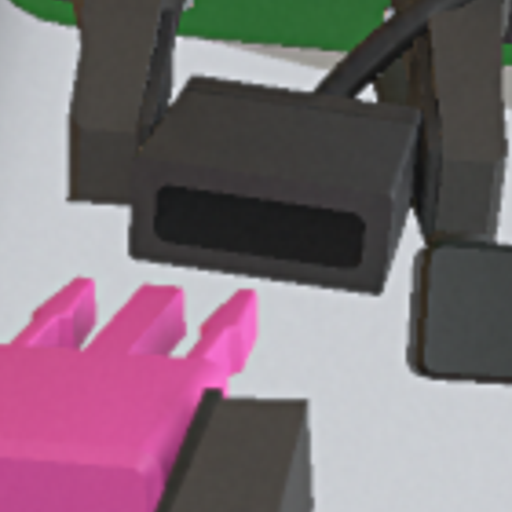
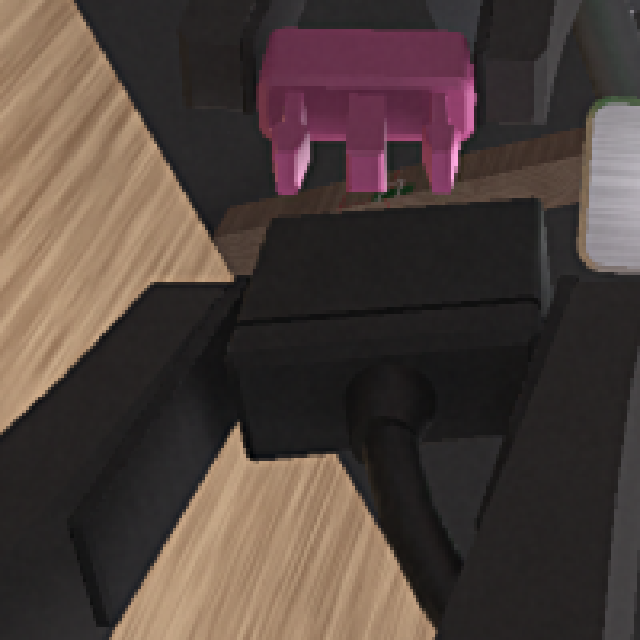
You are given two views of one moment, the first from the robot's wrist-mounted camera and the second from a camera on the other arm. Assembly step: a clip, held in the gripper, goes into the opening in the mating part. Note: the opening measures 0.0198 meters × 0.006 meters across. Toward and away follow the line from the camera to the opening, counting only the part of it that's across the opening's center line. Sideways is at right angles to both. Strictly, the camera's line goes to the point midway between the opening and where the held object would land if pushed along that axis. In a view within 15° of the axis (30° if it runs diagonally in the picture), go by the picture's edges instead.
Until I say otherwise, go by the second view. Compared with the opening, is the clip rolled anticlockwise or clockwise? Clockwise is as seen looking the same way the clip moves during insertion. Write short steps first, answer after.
Across its tip, its midline runs from (276, 173) to (451, 173)
Matched to the opening, that would run from (277, 182) to (450, 164)
So it's rolled about 7° anticlockwise
Answer: Anticlockwise

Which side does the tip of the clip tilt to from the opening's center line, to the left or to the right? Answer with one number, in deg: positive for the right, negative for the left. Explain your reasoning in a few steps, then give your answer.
Tip at (365, 173)
30 mm back along its center line: (369, 72)
If it were straight, that would be at (391, 57)
The difference has a component of 18.8 px to the left
At about 9.17 px/mm, that's 18.8 / 9.17 = 2.1 mm
Its rear end leans asin(2.1 / 30) = 4° that way, so its tip points to the right
Answer: 4

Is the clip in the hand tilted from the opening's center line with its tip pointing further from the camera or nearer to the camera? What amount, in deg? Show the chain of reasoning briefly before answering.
Tip at (365, 173)
30 mm back along its center line: (369, 72)
If it were straight, that would be at (391, 57)
The difference has a component of 17.9 px further from the camera
At about 8.05 px/mm, that's 17.9 / 8.05 = 2.2 mm
Its rear end leans asin(2.2 / 30) = 4° that way, so its tip points nearer to the camera
Answer: 4 degrees nearer
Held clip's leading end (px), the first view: (166, 307)
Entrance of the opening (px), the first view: (259, 227)
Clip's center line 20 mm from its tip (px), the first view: (84, 403)
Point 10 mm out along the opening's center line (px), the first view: (237, 272)
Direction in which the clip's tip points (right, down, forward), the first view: [0.11, -0.39, 0.91]
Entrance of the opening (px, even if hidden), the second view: (413, 258)
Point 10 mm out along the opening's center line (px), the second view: (421, 208)
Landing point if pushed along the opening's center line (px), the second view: (350, 238)
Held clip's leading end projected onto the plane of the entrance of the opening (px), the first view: (201, 243)

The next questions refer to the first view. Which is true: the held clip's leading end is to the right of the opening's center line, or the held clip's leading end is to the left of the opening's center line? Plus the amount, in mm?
4.1 mm left
